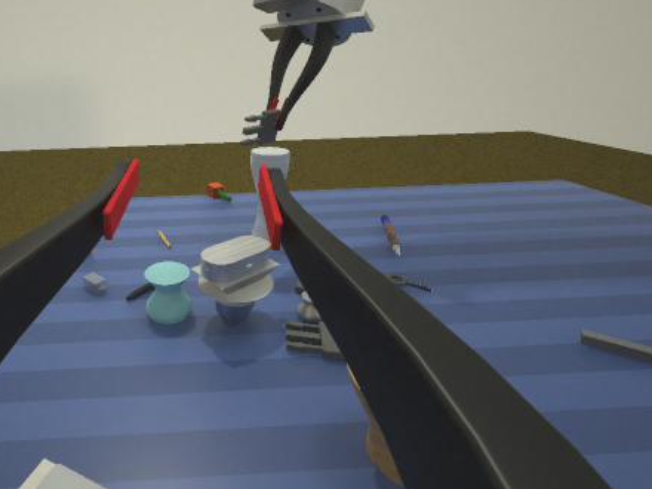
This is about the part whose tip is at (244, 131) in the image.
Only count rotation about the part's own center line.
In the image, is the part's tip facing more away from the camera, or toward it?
toward

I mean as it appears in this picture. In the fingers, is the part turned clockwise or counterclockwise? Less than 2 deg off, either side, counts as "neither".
clockwise

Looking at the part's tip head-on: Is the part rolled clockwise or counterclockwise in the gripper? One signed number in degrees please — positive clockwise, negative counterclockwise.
14
